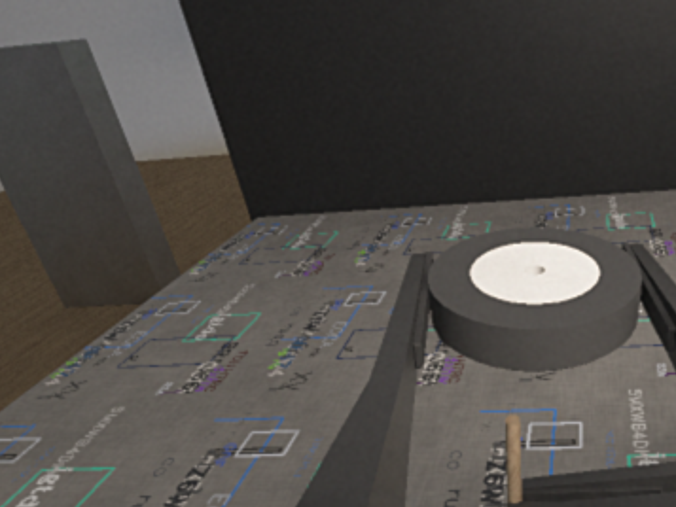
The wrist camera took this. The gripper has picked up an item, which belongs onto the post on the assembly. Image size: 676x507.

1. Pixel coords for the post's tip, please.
(512, 420)
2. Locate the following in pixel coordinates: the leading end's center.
(535, 309)
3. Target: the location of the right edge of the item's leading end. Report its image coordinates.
(636, 308)
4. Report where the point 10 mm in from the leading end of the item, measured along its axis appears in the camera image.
(535, 273)
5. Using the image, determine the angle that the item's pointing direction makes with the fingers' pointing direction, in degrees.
90.0 degrees
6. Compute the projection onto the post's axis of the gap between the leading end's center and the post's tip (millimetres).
26 mm
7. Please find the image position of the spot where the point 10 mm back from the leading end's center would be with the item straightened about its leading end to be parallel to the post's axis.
(534, 272)
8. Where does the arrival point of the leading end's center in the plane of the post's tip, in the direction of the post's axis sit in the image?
(535, 399)
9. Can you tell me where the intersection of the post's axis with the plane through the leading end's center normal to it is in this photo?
(510, 327)
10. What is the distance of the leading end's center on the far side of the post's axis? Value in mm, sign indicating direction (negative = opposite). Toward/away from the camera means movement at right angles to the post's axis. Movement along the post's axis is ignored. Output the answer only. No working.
8
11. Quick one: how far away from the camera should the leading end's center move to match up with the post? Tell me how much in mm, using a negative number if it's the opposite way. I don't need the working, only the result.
-8
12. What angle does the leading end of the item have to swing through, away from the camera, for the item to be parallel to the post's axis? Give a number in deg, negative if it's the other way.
-2.2
